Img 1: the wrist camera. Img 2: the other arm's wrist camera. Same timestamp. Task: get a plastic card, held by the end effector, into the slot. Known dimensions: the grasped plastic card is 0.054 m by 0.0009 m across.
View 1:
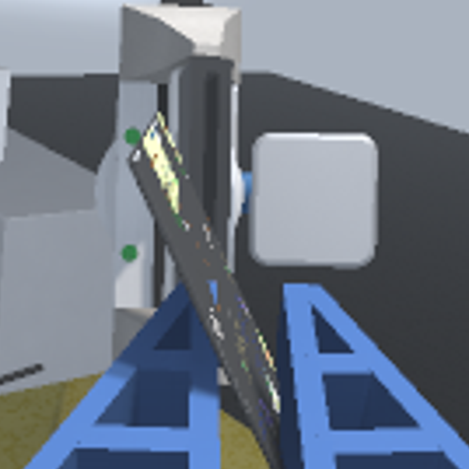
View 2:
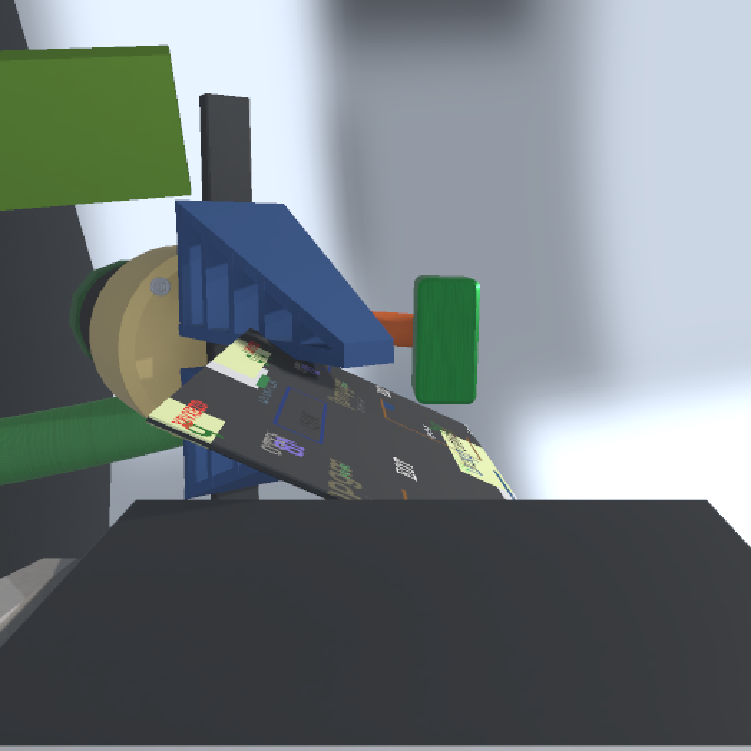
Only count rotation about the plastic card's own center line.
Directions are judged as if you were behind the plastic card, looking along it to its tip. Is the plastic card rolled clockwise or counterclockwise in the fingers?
counterclockwise
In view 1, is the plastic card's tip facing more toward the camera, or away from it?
away
